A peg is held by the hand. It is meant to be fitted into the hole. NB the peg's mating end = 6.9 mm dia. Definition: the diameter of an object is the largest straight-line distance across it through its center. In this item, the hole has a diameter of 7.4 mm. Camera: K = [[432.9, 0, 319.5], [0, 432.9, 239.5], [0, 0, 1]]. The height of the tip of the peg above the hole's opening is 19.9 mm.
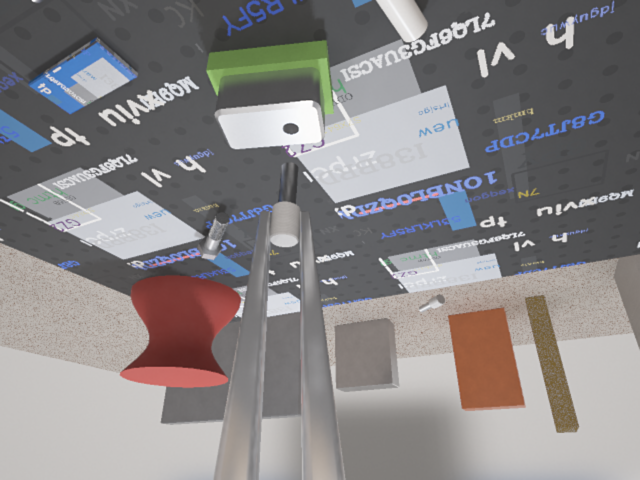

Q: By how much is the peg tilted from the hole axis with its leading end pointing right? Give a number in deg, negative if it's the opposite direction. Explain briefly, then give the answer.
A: Leading end at (289, 167)
30 mm back along its center line: (284, 233)
If it were straight, that would be at (287, 232)
The difference has a component of 2.9 px left
At about 2.71 px/mm, that's 2.9 / 2.71 = 1.1 mm
Its tail end leans asin(1.1 / 30) = 2° that way, so its leading end points right
=> 2
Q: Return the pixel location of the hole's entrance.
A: (290, 128)
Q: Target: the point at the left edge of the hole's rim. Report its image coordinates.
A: (282, 128)
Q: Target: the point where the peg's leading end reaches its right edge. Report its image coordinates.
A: (298, 168)
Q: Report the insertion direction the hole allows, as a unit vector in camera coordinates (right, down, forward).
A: [0.00, -0.88, 0.48]
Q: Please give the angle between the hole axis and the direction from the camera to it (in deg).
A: 47
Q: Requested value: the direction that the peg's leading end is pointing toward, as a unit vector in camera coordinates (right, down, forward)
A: [0.03, -0.88, 0.47]
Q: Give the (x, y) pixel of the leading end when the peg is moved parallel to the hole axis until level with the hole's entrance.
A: (291, 130)
